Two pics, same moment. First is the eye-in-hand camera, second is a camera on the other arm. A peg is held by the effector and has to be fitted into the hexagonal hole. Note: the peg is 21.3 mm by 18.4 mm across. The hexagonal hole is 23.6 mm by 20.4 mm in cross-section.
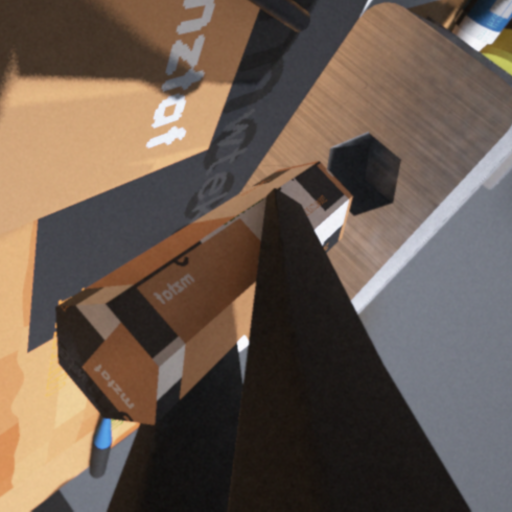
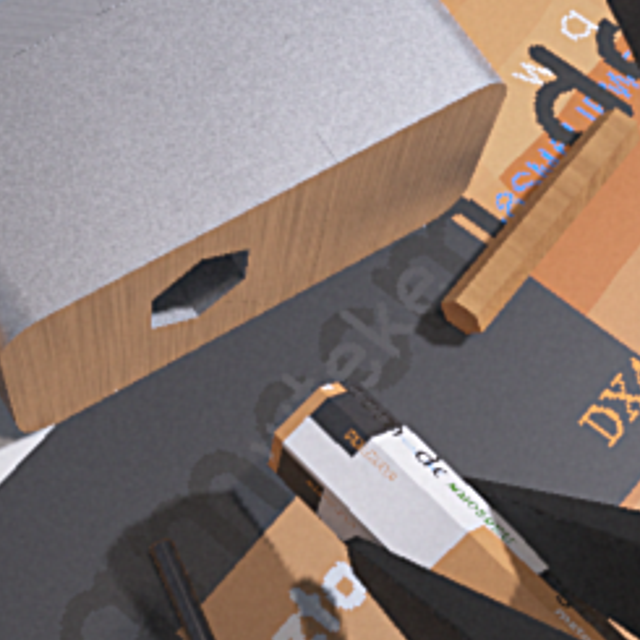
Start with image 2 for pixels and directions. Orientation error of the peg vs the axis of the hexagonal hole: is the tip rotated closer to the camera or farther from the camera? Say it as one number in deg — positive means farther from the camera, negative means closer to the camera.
5
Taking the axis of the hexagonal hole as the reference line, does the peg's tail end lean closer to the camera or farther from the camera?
Closer
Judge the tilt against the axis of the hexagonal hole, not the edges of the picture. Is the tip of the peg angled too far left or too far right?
Too far left
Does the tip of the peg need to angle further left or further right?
Further right
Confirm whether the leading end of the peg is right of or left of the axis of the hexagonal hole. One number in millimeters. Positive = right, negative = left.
3.4
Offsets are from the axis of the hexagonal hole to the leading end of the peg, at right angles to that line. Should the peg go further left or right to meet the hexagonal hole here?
left
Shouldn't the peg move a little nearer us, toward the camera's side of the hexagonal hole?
No
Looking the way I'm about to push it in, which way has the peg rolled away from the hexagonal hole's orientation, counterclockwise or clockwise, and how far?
Clockwise, 9°.
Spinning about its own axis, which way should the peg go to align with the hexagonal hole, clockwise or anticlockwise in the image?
It should go anticlockwise.
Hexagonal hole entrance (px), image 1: [360, 174]
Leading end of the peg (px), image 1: [310, 203]
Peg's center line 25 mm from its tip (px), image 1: [255, 245]
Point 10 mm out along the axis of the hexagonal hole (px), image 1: [346, 177]
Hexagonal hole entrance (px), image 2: [199, 289]
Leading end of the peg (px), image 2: [310, 422]
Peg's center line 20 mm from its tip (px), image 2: [391, 501]
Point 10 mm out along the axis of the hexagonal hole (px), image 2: [228, 332]
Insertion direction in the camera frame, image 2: [-0.50, -0.82, 0.29]
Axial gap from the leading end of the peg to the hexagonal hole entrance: 32.7 mm
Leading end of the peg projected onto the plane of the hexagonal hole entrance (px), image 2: [213, 275]
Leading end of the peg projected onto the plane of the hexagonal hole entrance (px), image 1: [361, 188]
